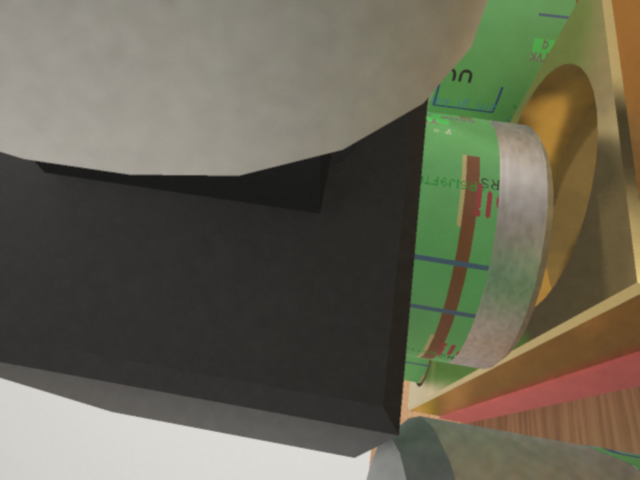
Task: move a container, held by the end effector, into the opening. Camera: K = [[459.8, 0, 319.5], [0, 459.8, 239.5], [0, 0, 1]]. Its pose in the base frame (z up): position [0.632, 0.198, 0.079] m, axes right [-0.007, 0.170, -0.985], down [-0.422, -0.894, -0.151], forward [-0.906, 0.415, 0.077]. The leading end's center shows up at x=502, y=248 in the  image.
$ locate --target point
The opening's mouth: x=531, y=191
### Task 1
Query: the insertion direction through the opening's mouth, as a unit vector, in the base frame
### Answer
[0.00, 0.00, -1.00]

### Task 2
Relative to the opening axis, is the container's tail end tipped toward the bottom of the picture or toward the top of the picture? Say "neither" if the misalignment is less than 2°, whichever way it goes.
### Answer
neither

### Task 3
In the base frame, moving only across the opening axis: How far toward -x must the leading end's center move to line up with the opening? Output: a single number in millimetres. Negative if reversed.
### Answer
-1

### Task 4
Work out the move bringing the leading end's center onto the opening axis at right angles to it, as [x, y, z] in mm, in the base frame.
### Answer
[0.6, 17.8, 0.0]

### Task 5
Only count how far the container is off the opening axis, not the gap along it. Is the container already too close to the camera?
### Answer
Yes

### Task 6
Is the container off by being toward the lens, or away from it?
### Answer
Toward the lens, 9 mm.

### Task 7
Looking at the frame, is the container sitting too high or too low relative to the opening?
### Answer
Too low

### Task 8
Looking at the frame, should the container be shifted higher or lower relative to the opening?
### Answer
Higher

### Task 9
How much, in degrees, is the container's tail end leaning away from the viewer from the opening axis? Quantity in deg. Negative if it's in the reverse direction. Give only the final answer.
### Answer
0.2

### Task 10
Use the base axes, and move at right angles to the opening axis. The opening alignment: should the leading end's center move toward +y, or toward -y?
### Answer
+y

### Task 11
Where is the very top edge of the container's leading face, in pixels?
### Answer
x=524, y=136

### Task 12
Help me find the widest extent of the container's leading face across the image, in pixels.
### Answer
229 px

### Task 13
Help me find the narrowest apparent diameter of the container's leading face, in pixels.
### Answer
74 px

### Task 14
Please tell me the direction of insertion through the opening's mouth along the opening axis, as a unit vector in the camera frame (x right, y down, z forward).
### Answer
[0.99, 0.15, -0.08]

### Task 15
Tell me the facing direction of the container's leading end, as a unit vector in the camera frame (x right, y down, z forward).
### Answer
[0.98, 0.16, -0.08]

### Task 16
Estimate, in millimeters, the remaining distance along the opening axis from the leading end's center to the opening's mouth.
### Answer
7 mm

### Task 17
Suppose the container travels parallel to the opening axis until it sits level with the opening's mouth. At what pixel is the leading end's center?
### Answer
x=532, y=252
